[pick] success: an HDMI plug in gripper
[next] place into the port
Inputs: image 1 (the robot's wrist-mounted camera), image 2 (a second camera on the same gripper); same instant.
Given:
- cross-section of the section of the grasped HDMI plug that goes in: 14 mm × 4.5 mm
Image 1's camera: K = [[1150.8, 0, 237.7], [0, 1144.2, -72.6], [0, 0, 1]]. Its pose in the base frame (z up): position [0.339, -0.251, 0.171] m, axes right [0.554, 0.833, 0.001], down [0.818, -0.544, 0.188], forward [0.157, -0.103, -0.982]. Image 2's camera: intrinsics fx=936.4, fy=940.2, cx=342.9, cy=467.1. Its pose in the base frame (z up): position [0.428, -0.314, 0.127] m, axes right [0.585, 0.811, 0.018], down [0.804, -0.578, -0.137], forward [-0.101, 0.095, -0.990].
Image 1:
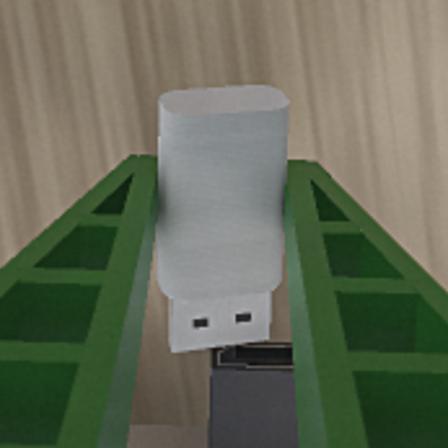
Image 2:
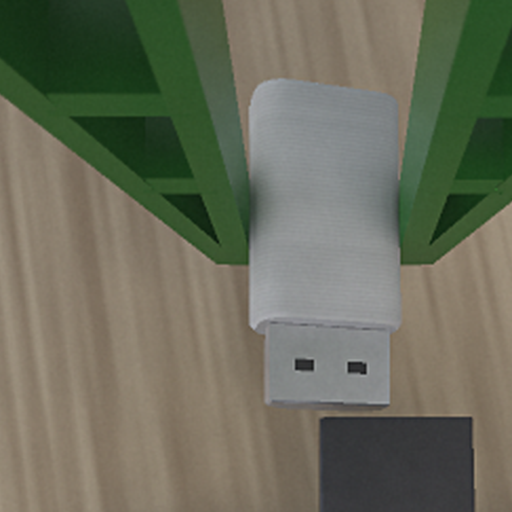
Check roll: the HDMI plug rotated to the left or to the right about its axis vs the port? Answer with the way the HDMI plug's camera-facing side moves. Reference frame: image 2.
right
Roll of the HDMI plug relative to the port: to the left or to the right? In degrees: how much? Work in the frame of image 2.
right, 15°
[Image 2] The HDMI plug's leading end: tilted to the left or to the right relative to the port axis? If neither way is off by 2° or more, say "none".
none
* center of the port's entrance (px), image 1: (271, 356)
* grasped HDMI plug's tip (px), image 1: (217, 338)
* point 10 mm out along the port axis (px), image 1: (273, 291)
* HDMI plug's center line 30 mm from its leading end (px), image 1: (223, 141)
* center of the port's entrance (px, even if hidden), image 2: (393, 423)
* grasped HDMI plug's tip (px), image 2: (325, 407)
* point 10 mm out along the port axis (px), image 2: (392, 337)
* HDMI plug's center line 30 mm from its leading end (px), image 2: (324, 154)
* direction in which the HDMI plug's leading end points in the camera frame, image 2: [0.01, 0.99, -0.10]
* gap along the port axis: 2.0 mm
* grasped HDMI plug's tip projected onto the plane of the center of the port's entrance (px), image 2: (325, 424)
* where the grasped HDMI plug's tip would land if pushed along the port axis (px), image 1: (216, 351)
